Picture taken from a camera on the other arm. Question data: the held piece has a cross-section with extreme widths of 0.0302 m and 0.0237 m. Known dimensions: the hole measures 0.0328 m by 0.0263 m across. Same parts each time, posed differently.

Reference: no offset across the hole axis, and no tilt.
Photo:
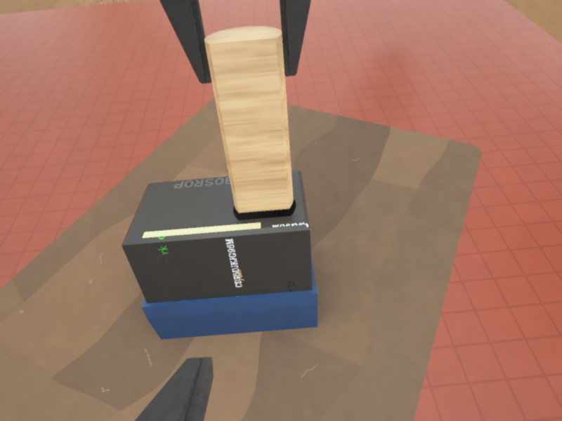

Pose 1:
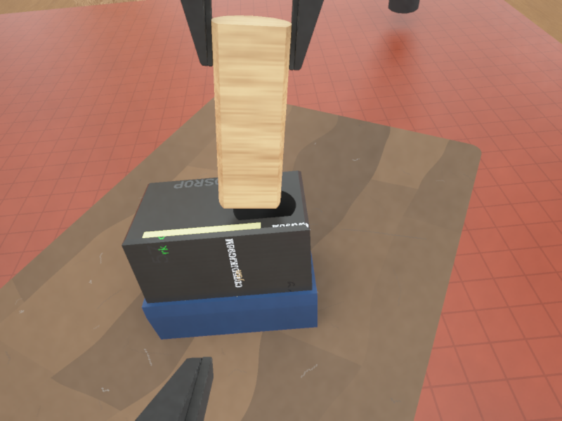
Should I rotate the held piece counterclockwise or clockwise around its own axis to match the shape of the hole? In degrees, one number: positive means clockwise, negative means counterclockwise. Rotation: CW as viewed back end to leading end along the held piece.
+2.7
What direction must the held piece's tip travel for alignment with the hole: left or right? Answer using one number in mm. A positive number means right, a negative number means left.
+7
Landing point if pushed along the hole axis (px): [252, 213]
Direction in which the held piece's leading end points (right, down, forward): [-0.06, 0.83, 0.56]

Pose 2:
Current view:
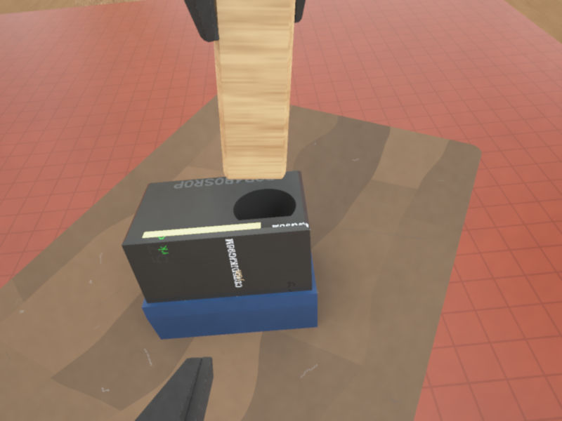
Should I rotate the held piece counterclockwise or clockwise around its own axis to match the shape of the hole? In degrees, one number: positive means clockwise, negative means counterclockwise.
+1.7
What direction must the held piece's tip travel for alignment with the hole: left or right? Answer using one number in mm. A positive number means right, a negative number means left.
+2
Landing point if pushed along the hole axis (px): [259, 206]
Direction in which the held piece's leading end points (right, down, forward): [-0.04, 0.75, 0.66]

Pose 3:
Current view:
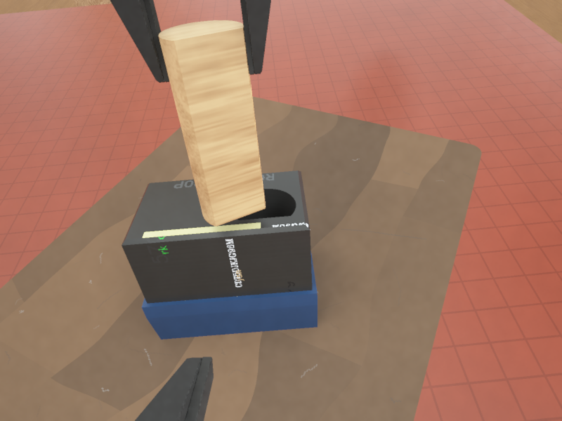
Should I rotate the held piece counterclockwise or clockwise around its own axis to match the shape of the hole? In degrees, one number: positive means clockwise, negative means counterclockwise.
+25.6
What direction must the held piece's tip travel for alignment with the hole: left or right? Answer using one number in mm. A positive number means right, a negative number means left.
+15
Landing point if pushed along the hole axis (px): [236, 222]
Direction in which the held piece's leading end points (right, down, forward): [0.07, 0.79, 0.60]

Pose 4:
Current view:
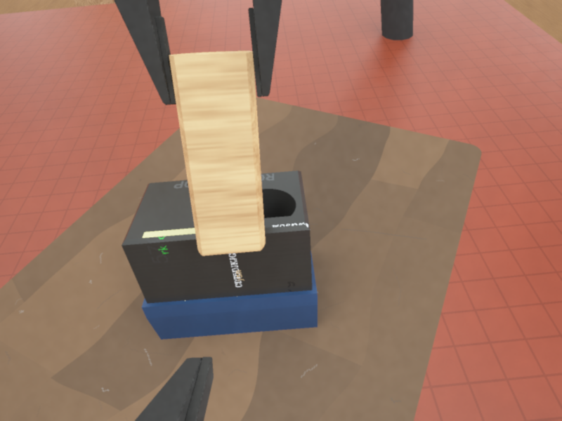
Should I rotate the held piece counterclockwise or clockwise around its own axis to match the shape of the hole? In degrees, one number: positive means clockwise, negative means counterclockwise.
+4.5
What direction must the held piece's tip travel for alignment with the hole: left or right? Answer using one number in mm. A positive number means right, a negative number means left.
+18
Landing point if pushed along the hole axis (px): [233, 249]
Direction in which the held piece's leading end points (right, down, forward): [0.04, 0.91, 0.41]

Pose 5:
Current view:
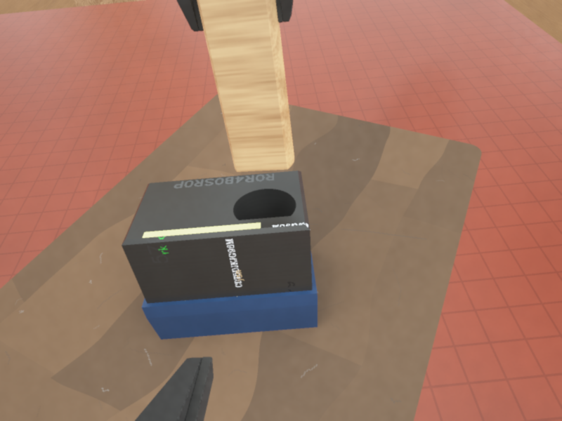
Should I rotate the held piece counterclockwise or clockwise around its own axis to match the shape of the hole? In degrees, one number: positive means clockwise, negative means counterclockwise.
-8.1
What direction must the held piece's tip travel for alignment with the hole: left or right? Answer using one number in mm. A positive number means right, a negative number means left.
-3
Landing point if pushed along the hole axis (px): [268, 198]
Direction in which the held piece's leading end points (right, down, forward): [0.12, 0.79, 0.60]

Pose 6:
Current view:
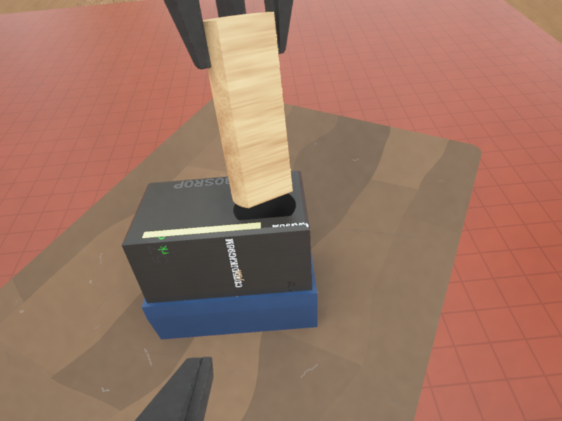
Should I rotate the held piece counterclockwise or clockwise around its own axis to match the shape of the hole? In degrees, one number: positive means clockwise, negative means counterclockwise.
+30.4
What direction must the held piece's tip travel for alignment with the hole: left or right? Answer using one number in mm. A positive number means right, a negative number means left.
0
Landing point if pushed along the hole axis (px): [264, 208]
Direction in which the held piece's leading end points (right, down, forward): [0.11, 0.87, 0.49]

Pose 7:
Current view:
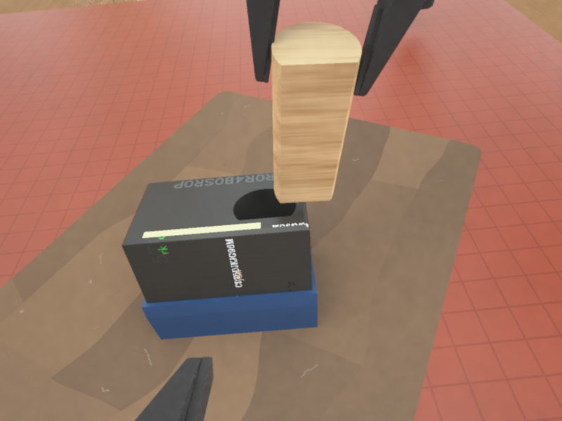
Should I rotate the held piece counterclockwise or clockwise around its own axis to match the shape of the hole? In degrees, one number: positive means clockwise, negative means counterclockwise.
+0.7
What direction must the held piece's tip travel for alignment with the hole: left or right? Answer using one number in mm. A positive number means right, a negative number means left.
-21
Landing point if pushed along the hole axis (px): [304, 201]
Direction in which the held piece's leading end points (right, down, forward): [-0.01, 0.54, 0.84]
